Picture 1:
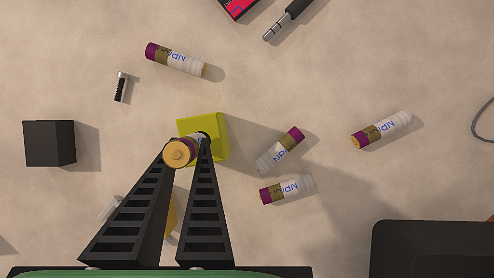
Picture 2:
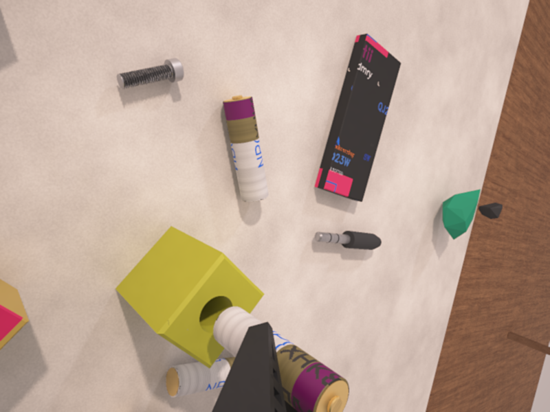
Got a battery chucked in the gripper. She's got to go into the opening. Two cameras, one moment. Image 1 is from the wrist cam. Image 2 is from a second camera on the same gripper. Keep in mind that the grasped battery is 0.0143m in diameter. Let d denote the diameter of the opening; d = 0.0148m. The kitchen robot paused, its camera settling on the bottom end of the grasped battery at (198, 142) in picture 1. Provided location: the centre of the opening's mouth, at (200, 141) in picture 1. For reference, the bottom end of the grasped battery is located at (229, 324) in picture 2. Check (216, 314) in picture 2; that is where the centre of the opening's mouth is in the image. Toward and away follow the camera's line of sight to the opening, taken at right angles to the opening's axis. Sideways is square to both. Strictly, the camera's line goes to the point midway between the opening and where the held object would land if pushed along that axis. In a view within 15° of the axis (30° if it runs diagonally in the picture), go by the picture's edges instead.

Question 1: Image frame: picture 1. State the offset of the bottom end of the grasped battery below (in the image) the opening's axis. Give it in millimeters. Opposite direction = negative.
0
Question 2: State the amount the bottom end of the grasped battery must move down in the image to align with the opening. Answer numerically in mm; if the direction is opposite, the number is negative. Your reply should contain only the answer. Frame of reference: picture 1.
0
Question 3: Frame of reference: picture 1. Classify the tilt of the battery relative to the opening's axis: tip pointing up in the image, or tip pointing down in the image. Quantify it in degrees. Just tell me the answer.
0.0°
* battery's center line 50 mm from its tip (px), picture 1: (176, 154)
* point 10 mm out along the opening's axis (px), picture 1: (197, 142)
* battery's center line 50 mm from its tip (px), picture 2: (332, 403)
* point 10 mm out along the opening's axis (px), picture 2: (231, 325)
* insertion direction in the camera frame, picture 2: [-0.63, -0.18, 0.75]
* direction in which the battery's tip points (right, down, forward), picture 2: [-0.64, -0.19, 0.75]
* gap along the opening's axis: 9 mm
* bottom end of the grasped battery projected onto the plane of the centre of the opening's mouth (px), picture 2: (216, 314)
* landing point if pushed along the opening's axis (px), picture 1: (200, 141)
